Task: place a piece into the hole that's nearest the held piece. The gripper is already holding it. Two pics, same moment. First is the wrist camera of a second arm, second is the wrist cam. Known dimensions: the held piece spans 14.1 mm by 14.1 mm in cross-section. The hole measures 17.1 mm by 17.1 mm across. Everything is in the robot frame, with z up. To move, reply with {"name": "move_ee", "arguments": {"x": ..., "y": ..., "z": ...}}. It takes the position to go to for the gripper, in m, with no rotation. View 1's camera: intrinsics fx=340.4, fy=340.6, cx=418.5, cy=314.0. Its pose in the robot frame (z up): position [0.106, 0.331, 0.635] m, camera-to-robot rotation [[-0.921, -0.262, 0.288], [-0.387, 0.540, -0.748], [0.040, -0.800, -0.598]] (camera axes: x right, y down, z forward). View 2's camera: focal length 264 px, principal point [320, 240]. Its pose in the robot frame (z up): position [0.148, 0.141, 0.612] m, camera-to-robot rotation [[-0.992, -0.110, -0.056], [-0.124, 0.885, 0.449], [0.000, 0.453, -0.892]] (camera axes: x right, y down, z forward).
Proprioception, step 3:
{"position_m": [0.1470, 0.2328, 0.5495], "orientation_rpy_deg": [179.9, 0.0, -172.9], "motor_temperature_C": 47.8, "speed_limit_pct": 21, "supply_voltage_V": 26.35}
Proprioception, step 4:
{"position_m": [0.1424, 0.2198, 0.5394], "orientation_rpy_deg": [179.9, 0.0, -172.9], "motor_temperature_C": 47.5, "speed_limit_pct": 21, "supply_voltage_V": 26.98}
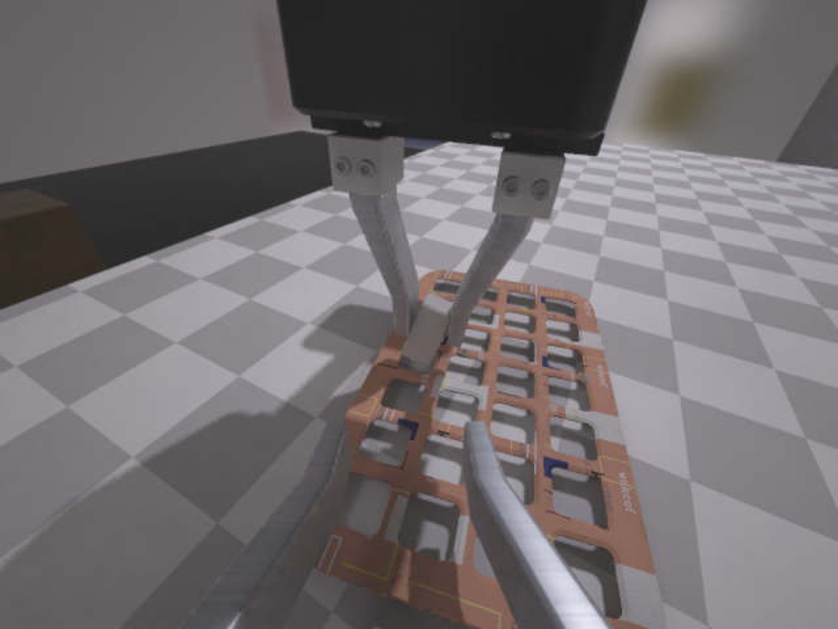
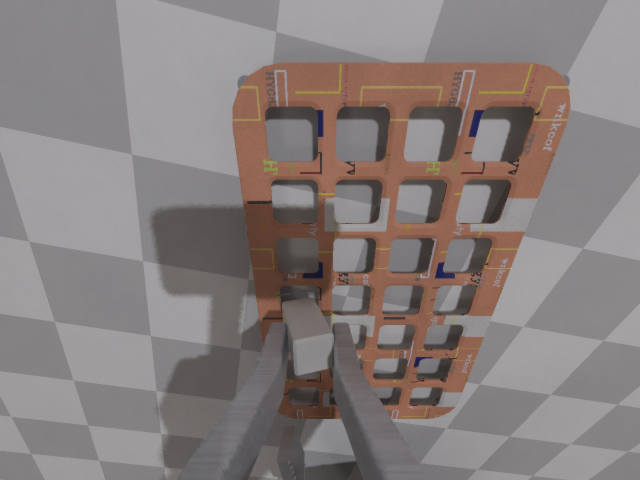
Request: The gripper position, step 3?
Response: [0.1470, 0.2328, 0.5495]
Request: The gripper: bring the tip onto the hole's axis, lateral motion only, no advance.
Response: {"name": "move_ee", "arguments": {"x": 0.1426, "y": 0.2175, "z": 0.5394}}
